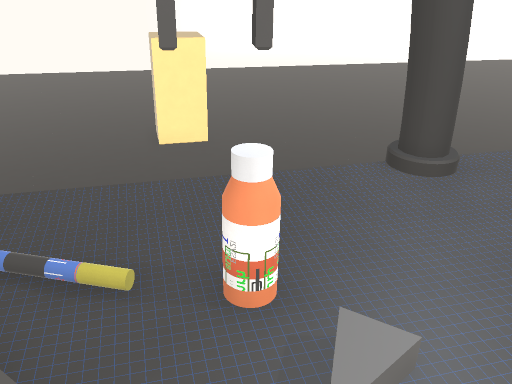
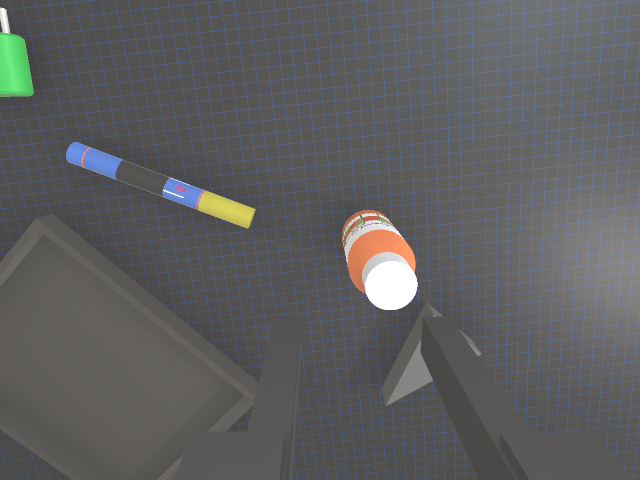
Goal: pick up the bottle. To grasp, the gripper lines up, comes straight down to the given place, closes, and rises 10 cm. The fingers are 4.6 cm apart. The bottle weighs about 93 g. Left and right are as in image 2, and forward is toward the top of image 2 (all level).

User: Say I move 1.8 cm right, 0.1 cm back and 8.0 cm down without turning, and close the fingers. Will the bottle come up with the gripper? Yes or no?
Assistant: Yes
